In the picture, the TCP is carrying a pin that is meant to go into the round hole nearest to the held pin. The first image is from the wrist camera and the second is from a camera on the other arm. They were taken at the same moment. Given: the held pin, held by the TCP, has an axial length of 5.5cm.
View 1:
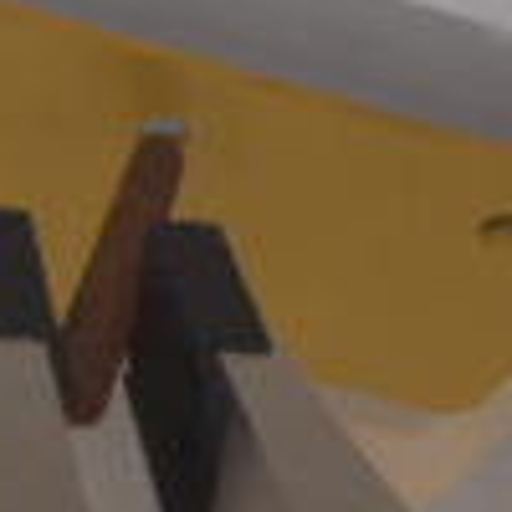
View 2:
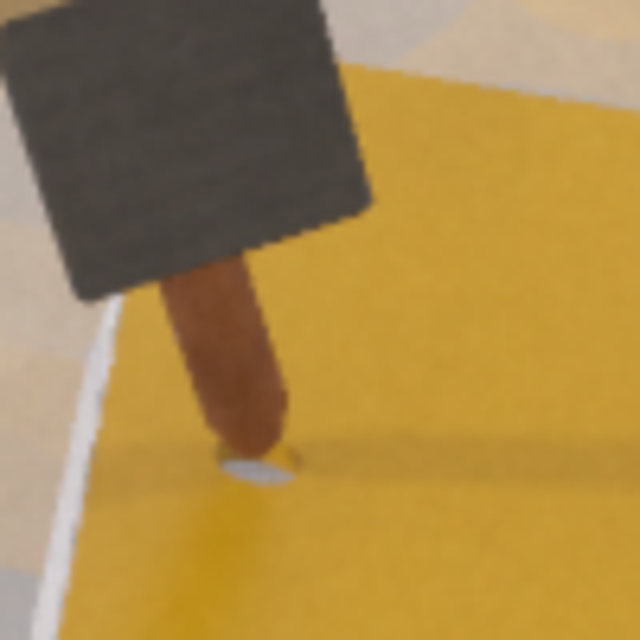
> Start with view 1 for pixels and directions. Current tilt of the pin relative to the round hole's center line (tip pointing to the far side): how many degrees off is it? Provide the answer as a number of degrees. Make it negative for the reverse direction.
29
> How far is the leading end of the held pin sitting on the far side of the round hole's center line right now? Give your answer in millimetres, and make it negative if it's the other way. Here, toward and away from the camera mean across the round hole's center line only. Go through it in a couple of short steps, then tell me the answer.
View 1: tip at (163, 148), round hole at (161, 136)
View 2: tip at (254, 433), round hole at (258, 458)
Let g be the gap along the axis, d the offset away from view 1's camera, and s the offset to the right in view 1
s ≈ 0.0 mm
In view 1 it looks 1.4 mm out along the axis: 0.77 g + 0.63 d = 1.4
In view 2 it looks -0.6 mm across the axis (right is positive): 0.82 d - 0.58 s = -0.6
Solving: g = 2.4 mm, d = -0.7 mm
Final answer: -0.7
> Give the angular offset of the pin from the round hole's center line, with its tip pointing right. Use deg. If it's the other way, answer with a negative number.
12
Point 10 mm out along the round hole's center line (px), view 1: (173, 204)
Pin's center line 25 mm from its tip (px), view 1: (128, 243)
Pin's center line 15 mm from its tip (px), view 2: (215, 316)
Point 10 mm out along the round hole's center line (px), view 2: (277, 341)
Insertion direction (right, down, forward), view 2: [-0.16, 0.80, 0.58]
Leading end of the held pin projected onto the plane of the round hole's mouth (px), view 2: (250, 460)
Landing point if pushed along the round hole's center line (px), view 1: (160, 133)
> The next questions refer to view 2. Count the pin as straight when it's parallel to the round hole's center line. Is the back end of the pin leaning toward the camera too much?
Yes
